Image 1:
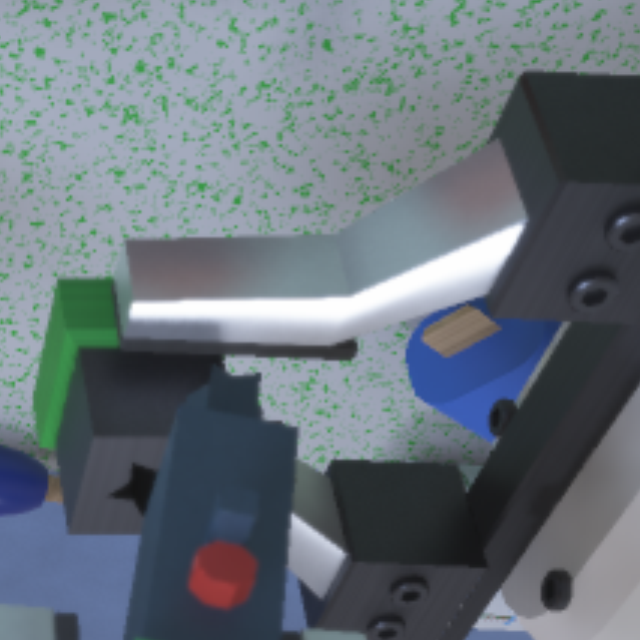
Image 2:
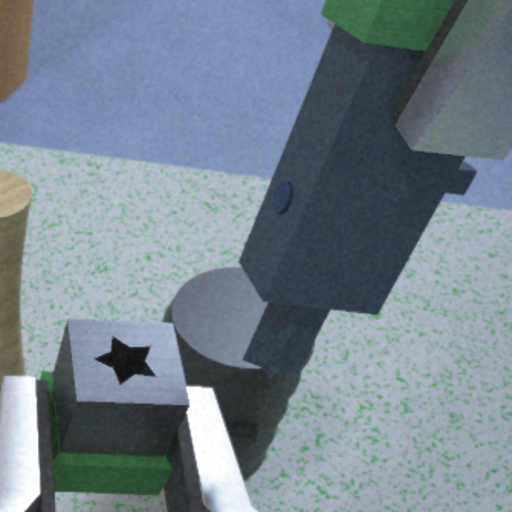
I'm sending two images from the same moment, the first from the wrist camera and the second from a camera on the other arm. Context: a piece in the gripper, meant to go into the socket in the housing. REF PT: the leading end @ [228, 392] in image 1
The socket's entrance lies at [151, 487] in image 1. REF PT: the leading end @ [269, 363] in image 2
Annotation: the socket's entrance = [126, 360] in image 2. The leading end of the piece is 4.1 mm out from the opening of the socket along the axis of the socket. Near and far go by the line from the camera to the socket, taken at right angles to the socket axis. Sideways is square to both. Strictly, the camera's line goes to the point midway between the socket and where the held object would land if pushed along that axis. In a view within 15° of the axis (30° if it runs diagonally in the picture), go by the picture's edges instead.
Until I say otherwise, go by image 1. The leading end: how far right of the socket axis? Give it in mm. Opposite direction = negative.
9
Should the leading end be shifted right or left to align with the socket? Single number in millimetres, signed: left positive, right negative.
9
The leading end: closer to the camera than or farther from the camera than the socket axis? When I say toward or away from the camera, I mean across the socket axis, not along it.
Closer
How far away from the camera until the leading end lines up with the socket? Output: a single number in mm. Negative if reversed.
17
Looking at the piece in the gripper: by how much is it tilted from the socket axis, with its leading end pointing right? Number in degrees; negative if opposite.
13
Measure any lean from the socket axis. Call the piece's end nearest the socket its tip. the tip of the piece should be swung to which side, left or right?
left
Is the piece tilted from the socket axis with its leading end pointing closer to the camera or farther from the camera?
Farther
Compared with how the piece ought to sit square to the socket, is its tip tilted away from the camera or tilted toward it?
Away from the camera
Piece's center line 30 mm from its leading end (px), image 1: [200, 611]
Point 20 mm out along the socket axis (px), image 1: [180, 634]
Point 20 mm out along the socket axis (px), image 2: [164, 260]
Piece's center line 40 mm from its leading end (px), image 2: [408, 71]
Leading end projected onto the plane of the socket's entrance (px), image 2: [258, 381]
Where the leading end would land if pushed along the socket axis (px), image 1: [221, 362]
